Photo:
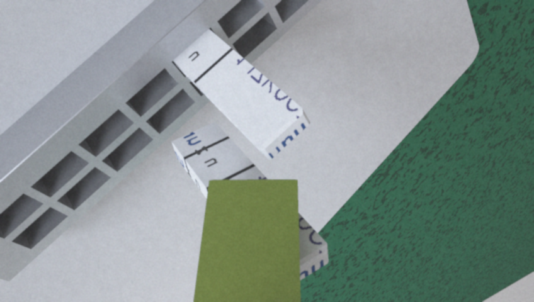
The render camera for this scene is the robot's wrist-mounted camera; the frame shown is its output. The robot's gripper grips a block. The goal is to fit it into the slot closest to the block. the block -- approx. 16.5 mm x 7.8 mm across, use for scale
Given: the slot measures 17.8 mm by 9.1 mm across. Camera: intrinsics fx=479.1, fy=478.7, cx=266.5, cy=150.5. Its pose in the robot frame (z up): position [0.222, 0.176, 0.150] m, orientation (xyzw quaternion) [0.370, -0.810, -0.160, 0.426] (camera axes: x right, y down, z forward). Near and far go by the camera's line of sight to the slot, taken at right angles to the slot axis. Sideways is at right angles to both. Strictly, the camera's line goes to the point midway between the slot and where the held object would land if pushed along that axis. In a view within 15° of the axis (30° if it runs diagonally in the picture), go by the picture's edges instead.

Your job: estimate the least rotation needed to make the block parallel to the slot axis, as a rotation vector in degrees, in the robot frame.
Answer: [1, -7, 0]
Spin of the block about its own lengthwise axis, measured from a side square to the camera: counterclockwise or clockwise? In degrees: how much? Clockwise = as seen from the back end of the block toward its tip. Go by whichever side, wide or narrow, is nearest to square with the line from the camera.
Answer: Clockwise, 17.9°
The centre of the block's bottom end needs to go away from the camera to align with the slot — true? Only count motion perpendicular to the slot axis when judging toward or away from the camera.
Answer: No
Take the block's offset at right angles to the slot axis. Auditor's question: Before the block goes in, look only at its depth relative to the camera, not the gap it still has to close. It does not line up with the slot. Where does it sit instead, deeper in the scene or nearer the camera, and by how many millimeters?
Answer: Deeper in the scene, 1.2 mm
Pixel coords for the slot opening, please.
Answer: [171, 111]
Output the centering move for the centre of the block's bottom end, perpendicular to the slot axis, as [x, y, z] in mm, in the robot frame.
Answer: [1.2, 0.1, 0.0]
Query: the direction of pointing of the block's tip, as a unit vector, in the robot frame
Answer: [-0.12, -0.01, -0.99]
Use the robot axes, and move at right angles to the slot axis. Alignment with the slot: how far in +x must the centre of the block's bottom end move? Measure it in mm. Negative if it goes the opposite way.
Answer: 1.2
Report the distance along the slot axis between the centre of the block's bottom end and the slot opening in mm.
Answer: 16.8 mm
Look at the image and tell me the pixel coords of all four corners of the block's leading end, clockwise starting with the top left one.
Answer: [173, 141], [211, 123], [215, 136], [177, 153]
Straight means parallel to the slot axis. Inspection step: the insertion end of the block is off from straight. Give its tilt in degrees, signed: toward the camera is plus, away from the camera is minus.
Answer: -7.0°
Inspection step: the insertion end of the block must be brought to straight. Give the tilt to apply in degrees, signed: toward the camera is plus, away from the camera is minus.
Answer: 7.0°
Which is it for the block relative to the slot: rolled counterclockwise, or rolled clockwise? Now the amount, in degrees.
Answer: Clockwise, 21.8°
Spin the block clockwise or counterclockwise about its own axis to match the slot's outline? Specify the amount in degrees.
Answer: Counterclockwise, 21.8°
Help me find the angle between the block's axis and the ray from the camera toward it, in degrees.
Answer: 40.3°
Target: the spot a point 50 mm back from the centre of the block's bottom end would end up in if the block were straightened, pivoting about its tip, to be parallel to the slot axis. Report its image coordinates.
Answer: [279, 236]
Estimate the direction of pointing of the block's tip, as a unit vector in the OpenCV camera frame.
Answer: [-0.52, -0.52, 0.68]
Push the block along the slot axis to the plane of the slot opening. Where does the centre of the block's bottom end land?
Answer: [172, 113]
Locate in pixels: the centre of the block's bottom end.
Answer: [194, 138]
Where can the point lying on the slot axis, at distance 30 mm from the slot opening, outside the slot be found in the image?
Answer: [212, 159]
